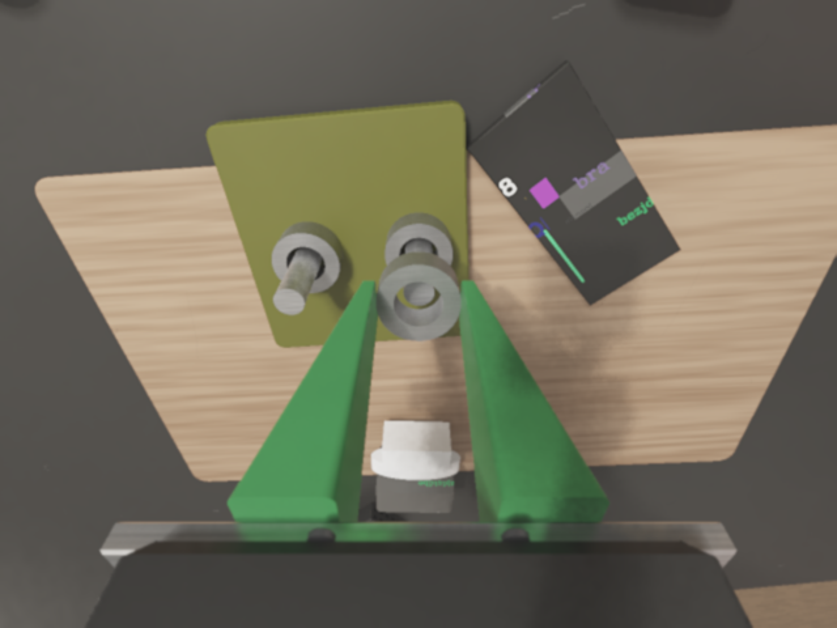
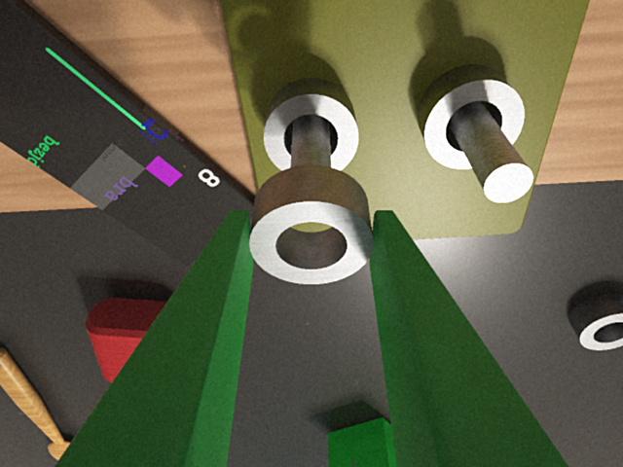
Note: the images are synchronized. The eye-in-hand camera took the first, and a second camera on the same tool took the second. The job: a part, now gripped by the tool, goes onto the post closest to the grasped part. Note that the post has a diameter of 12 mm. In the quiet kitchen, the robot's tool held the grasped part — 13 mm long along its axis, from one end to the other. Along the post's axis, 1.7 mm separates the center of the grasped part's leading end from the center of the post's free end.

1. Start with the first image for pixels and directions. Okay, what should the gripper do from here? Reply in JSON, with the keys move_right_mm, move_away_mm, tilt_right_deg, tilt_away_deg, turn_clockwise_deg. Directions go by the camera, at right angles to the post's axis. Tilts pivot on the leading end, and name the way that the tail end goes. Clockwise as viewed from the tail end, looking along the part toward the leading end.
{"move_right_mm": 0.1, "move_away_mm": 2.7, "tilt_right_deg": 0, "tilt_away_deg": 6, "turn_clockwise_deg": 0}
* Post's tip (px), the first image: [418, 292]
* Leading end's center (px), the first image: [418, 288]
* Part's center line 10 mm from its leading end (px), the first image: [418, 300]
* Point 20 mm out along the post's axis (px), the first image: [418, 322]
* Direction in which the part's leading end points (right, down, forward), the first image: [0.01, -0.47, 0.88]
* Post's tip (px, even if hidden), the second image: [310, 197]
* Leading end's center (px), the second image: [311, 209]
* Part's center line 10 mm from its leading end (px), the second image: [311, 237]
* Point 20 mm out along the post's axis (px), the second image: [310, 248]
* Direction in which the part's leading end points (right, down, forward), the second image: [-0.01, -0.73, 0.69]
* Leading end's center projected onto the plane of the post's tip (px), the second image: [311, 205]
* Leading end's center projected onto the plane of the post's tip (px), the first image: [418, 286]

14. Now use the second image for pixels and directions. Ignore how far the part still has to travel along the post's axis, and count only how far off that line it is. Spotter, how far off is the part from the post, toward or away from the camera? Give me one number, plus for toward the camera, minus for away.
-2.7 mm

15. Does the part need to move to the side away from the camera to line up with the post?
No
